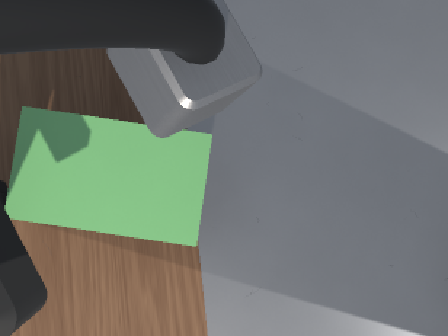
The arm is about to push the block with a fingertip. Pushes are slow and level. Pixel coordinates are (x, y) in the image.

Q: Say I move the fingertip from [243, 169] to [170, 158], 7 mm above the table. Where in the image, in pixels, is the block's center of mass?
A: [112, 182]

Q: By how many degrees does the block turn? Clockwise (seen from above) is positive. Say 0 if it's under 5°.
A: -16
